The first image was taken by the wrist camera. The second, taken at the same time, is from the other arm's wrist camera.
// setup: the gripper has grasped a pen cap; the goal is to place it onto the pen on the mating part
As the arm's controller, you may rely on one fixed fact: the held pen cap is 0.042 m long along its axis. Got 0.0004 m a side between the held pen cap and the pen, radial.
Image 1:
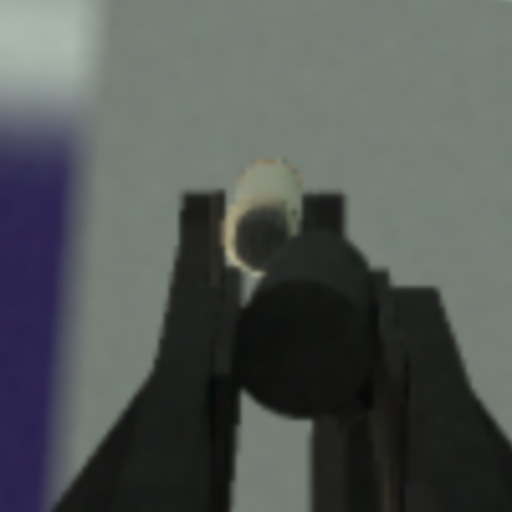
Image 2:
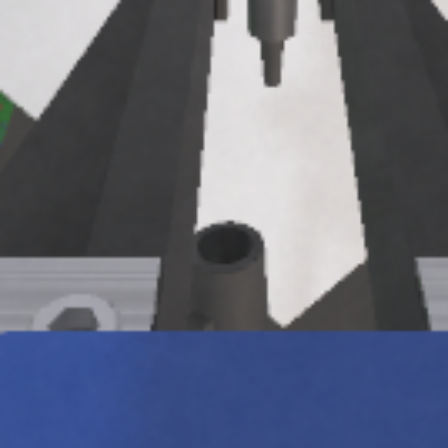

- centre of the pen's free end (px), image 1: (259, 253)
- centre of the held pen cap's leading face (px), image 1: (318, 284)
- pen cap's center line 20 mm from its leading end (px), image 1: (311, 311)
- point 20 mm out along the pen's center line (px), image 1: (255, 273)
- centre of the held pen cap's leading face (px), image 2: (225, 245)
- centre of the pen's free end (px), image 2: (272, 83)
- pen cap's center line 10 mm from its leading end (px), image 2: (228, 297)
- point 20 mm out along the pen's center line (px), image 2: (271, 191)
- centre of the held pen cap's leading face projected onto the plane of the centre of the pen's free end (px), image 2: (224, 83)
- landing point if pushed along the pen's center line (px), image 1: (314, 252)

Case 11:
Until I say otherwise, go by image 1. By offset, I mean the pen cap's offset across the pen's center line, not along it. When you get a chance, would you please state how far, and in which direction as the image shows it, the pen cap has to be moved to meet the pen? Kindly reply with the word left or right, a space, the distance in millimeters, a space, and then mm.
left 8 mm

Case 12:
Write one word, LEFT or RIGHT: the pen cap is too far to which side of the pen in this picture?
RIGHT
